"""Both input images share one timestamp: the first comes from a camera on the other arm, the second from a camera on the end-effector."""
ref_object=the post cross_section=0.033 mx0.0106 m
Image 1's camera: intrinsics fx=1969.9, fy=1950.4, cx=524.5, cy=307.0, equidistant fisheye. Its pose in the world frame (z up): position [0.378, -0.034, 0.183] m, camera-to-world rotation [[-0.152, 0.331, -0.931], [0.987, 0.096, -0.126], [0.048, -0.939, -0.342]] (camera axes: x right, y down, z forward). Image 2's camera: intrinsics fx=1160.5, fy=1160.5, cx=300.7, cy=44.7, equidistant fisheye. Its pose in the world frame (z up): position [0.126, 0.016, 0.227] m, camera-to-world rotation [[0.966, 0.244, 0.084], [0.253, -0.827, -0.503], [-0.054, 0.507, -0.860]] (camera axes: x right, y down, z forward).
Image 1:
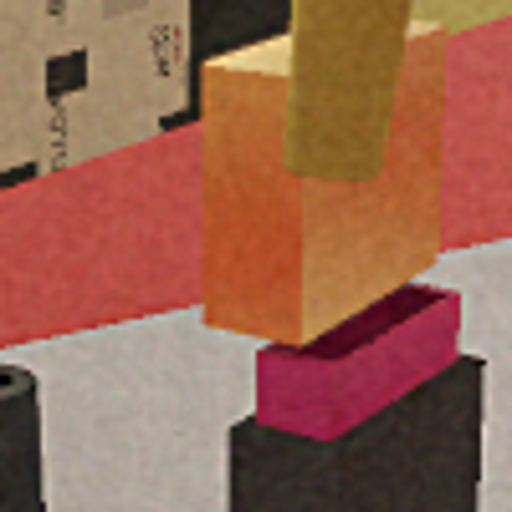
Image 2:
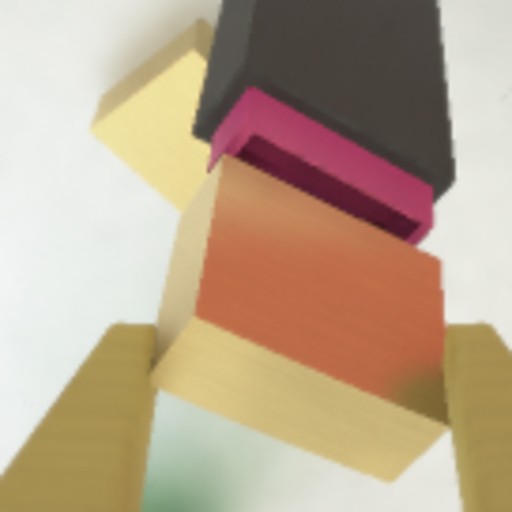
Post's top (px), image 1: (363, 319)
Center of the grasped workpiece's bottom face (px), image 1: (325, 294)
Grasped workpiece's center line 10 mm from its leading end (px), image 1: (327, 220)
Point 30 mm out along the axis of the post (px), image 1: (368, 93)
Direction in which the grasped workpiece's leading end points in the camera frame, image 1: [-0.05, 0.94, 0.34]
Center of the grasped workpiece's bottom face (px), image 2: (311, 238)
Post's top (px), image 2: (322, 200)
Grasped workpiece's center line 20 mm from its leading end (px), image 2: (304, 334)
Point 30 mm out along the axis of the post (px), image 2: (312, 347)
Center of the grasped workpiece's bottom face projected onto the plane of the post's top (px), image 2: (312, 225)
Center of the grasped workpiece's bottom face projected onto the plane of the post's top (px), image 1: (325, 315)
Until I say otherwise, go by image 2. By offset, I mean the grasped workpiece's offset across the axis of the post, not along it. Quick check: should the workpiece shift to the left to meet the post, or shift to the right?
It should shift to the right.
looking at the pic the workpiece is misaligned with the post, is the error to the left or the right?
to the left
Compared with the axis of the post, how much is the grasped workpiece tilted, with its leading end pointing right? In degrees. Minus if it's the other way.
0
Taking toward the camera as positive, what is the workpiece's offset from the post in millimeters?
-4.9 mm
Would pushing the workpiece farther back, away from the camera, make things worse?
Yes
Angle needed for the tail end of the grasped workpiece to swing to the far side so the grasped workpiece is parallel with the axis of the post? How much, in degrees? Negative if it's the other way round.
0
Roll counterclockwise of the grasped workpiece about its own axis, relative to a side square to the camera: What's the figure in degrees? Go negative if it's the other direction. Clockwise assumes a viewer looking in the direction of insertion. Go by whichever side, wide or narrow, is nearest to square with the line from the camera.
-27
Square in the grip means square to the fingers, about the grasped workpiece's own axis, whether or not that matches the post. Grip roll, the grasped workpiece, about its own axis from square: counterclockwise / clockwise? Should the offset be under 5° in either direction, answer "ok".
Clockwise
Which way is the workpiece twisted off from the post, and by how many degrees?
Counterclockwise, 2°
